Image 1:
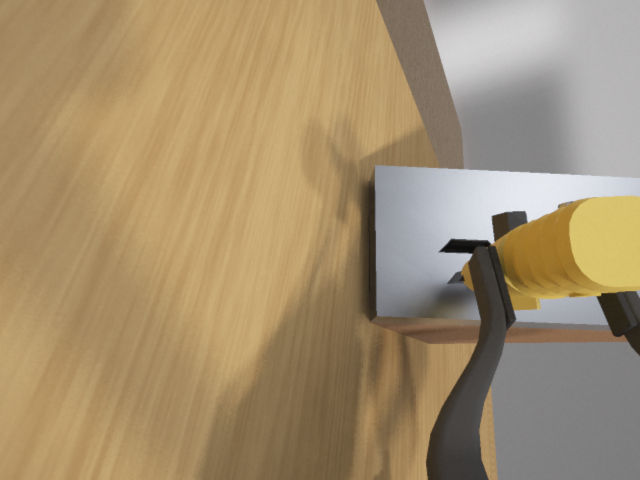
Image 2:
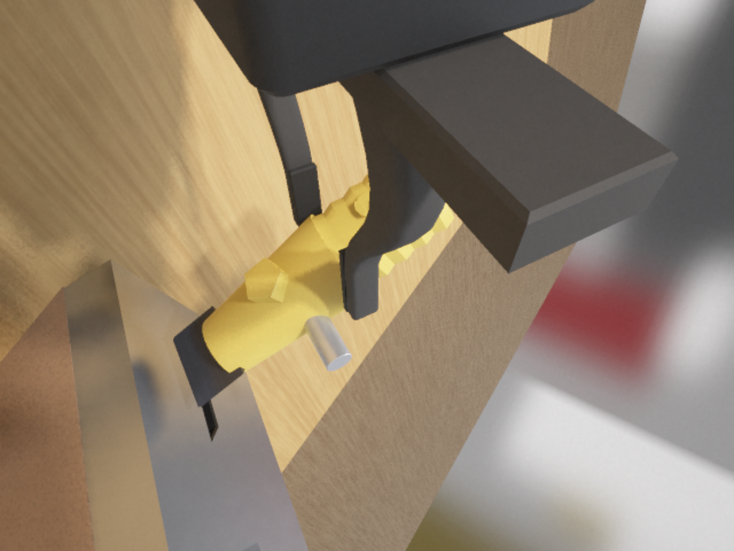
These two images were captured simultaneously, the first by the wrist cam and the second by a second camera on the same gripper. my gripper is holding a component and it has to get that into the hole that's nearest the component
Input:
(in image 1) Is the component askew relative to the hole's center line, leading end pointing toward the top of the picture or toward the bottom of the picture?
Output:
Up
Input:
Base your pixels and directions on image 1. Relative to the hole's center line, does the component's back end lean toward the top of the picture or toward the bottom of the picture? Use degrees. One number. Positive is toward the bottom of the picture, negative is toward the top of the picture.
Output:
8.5
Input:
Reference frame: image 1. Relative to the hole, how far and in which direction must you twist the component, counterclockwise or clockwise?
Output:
Twist it 4.5° clockwise.
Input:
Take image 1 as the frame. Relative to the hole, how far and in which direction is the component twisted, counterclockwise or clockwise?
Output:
It's twisted 4.5° counterclockwise.
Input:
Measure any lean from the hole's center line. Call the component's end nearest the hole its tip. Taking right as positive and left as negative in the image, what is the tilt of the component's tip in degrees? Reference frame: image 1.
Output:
2.6°
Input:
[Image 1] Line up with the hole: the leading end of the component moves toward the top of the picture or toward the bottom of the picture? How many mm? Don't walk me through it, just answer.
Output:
Up, 13 mm
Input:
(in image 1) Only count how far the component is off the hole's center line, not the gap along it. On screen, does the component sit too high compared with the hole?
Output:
No
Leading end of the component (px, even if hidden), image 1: (474,277)
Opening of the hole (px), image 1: (470,246)
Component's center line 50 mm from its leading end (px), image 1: (550,258)
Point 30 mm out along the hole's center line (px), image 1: (507,217)
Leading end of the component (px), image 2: (190,373)
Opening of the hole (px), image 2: (205,401)
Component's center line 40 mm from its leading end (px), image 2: (312,275)
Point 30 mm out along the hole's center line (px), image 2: (299,344)
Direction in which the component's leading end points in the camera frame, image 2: [-0.78, 0.61, 0.13]
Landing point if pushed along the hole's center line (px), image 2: (173,383)
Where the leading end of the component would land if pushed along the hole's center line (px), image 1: (468,280)
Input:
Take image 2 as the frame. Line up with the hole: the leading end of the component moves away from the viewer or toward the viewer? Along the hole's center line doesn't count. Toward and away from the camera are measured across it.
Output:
Away
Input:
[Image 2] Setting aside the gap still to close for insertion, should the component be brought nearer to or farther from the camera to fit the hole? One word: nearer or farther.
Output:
farther
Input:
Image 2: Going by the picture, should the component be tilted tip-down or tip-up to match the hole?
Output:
tip-up
